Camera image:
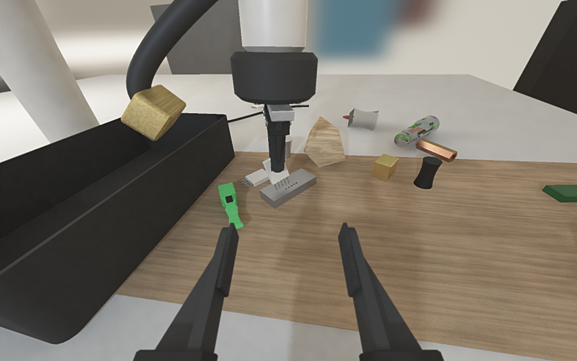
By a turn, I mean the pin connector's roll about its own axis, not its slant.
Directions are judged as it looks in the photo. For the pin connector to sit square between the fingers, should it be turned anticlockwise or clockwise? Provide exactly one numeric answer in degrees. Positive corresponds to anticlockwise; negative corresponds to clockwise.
-23
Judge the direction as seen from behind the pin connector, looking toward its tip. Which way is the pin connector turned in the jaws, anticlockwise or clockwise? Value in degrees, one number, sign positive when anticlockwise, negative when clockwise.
23
